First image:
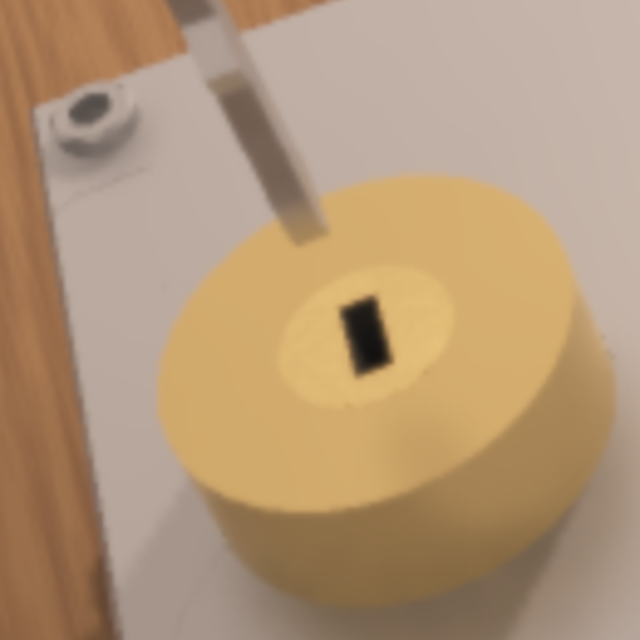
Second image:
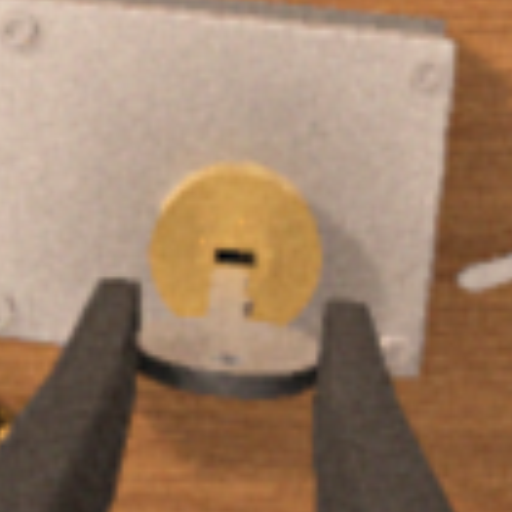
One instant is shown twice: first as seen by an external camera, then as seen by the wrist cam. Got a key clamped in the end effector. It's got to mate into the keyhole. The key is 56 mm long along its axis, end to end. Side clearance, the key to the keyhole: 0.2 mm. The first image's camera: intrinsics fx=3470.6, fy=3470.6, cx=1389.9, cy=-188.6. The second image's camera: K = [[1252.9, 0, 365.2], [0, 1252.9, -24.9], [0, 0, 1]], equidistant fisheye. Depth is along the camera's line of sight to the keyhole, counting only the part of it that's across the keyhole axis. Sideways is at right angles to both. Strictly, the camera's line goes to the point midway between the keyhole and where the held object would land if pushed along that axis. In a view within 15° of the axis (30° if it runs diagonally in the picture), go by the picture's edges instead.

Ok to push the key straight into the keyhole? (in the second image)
Yes. It's lined up and straight, so slide it straight in.
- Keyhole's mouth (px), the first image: (366, 336)
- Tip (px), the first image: (310, 230)
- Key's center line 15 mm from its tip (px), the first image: (237, 89)
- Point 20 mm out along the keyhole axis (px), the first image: (274, 156)
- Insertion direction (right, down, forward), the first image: [0.11, 0.72, 0.69]
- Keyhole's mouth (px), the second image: (235, 257)
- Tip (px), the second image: (233, 274)
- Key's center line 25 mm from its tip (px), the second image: (230, 315)
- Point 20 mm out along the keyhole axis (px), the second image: (232, 285)
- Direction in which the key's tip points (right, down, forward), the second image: [-0.09, -0.01, 1.00]
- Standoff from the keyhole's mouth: 12.0 mm
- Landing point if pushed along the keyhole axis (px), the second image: (234, 257)
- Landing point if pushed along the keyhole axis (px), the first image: (364, 335)
